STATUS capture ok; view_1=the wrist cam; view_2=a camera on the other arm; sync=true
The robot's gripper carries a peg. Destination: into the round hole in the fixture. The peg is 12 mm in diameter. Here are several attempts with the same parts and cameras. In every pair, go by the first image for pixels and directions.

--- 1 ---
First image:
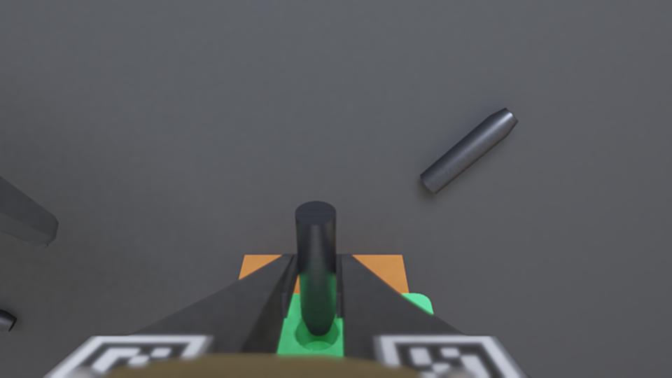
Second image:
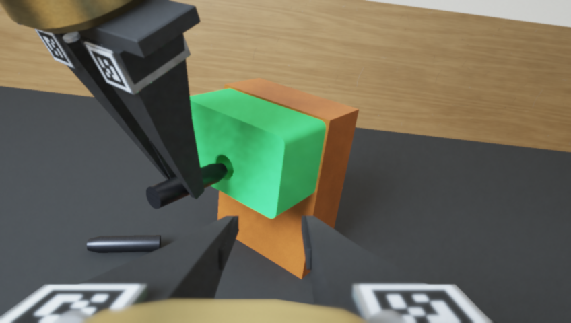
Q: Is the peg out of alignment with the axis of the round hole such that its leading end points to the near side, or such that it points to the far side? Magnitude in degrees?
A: 0 degrees
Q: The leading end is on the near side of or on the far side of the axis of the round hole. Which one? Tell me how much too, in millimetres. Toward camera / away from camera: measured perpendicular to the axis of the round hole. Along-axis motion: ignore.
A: 1.6 mm to the far side

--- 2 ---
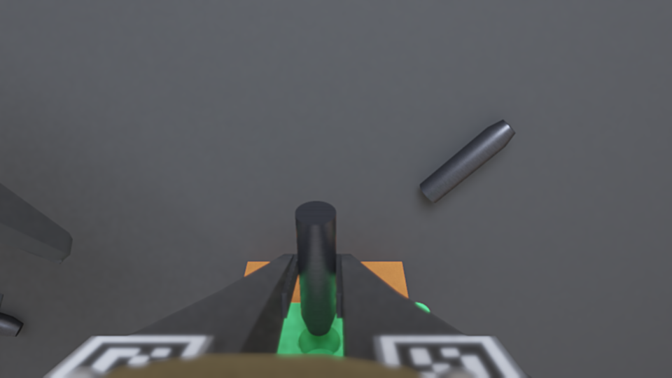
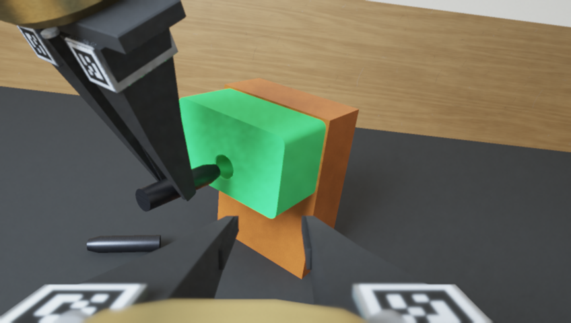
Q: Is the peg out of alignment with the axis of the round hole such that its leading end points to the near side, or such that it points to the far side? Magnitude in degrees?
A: 0 degrees
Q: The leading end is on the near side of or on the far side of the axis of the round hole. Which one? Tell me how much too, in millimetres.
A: 0.0 mm

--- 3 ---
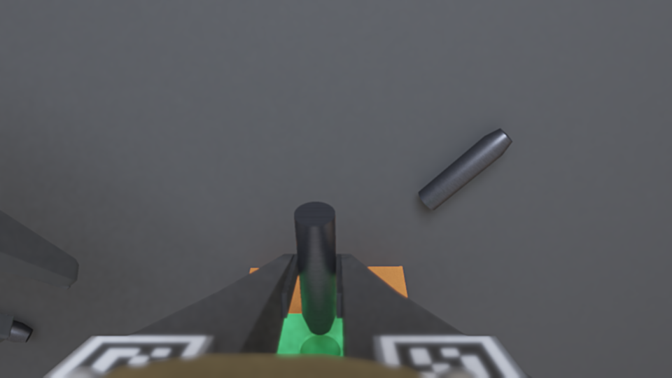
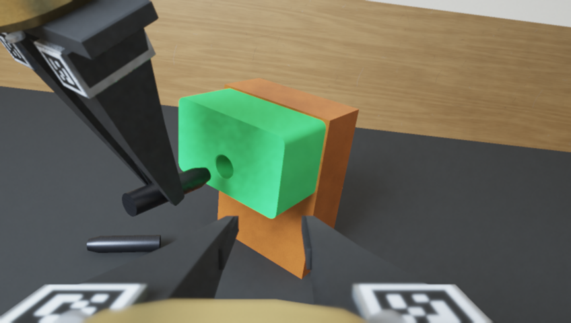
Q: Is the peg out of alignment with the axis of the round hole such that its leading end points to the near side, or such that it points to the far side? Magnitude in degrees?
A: 0 degrees
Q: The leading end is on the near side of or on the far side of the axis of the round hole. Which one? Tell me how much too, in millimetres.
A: 0.1 mm to the near side
